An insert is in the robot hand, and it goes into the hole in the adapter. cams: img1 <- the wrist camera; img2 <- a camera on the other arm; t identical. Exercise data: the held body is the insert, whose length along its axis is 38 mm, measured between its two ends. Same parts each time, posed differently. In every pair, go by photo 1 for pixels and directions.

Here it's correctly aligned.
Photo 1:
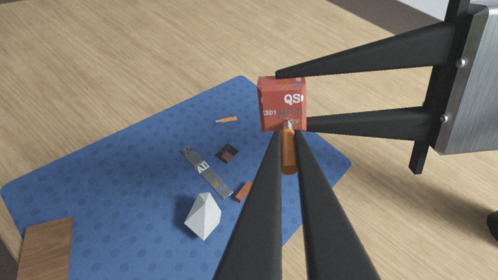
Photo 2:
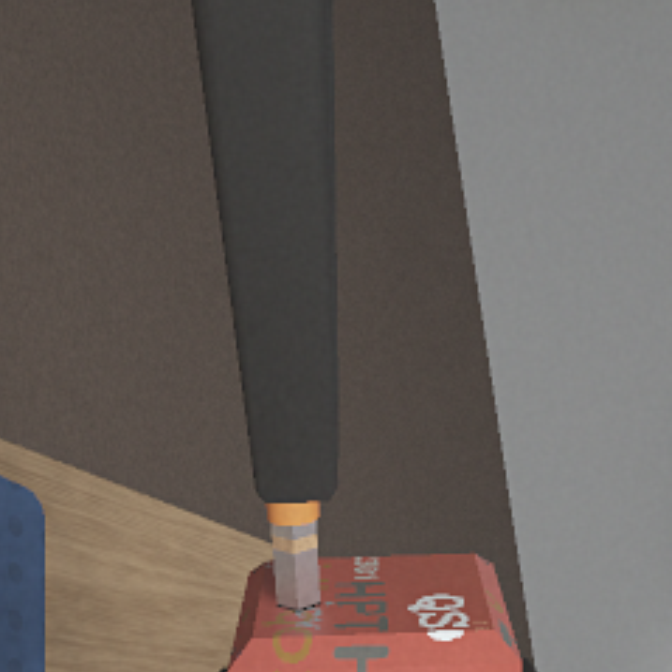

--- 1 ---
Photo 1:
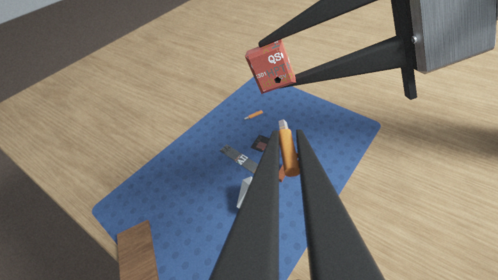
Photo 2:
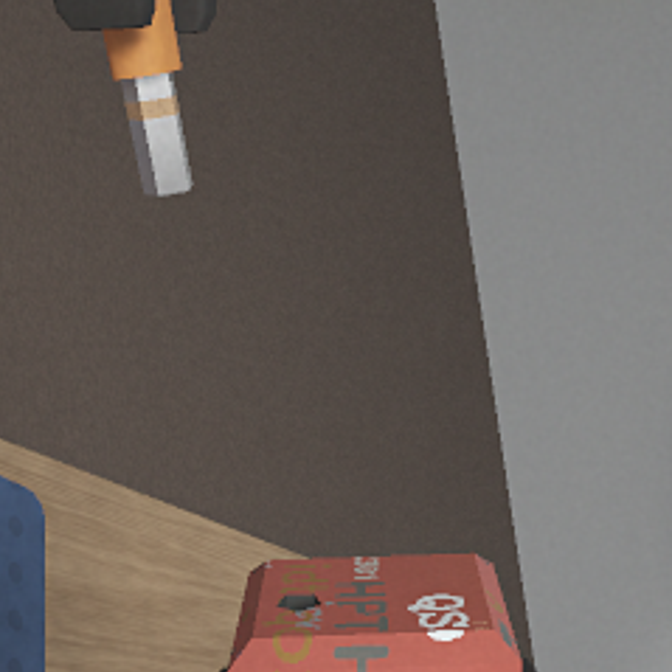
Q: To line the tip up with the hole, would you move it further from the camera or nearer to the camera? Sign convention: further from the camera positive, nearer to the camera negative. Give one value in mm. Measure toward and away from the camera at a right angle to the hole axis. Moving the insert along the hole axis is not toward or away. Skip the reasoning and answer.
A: -9
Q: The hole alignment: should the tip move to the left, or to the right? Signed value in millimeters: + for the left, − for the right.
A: +3
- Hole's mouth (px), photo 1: (277, 80)

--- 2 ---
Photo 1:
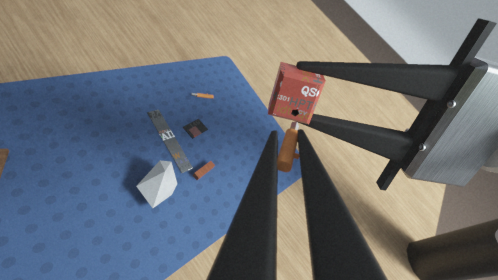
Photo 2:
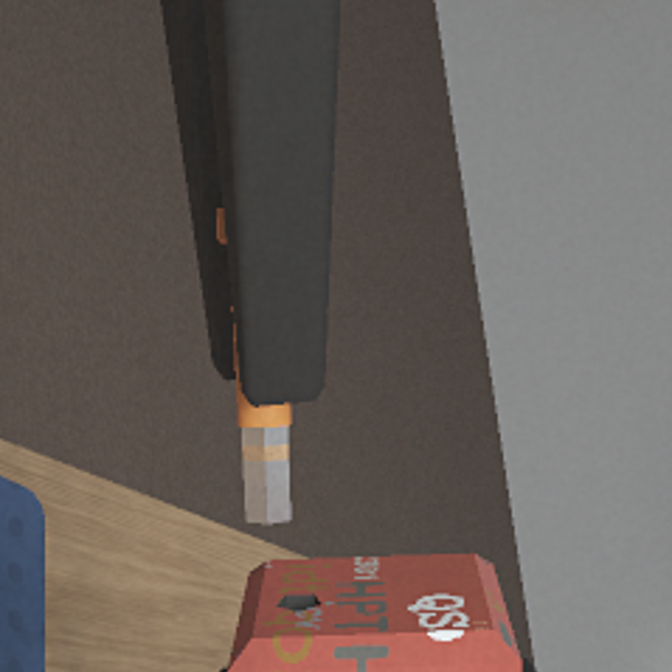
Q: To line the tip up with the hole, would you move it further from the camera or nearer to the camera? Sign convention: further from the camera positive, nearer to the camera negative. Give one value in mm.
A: -2
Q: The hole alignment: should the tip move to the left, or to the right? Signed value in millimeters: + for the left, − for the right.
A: -1
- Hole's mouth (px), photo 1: (295, 112)

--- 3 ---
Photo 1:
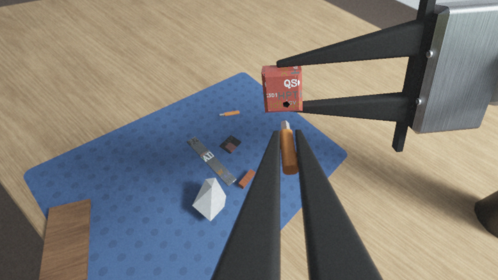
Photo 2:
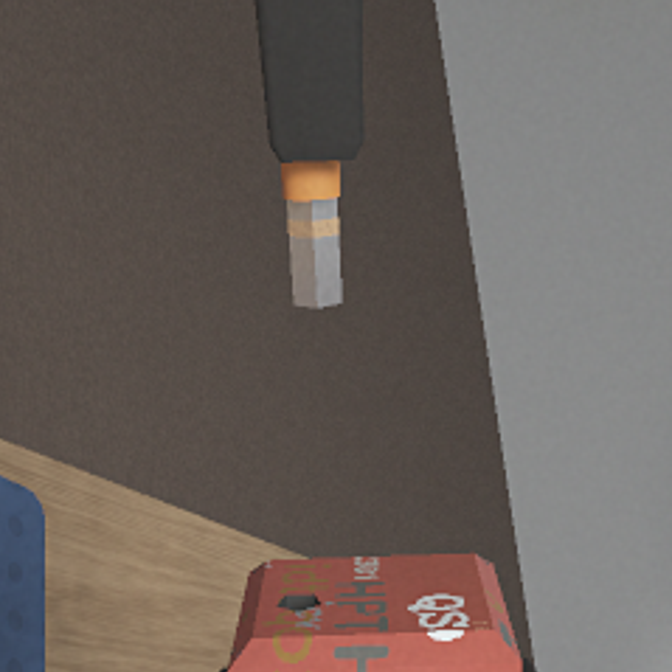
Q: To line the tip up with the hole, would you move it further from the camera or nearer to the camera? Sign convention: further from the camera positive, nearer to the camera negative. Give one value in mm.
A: +4
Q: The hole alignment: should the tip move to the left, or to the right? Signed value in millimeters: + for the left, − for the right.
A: -1
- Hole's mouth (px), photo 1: (286, 104)

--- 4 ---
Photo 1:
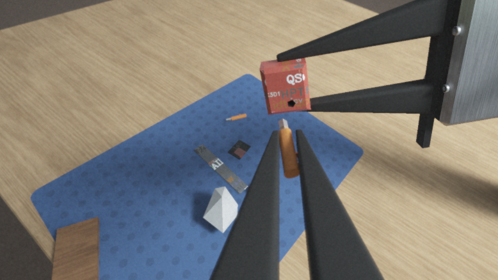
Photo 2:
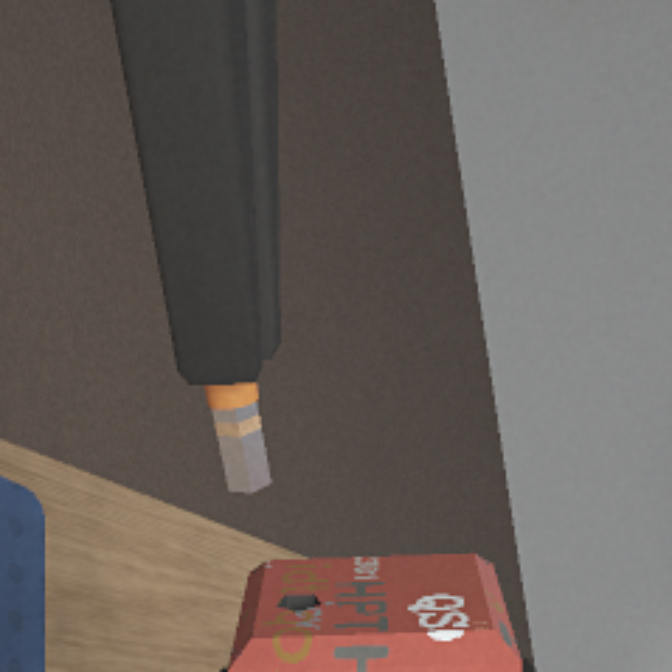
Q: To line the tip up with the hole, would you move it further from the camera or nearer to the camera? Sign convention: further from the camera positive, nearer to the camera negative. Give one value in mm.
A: -5
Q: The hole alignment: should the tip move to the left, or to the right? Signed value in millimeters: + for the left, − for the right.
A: -5
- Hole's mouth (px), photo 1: (291, 103)
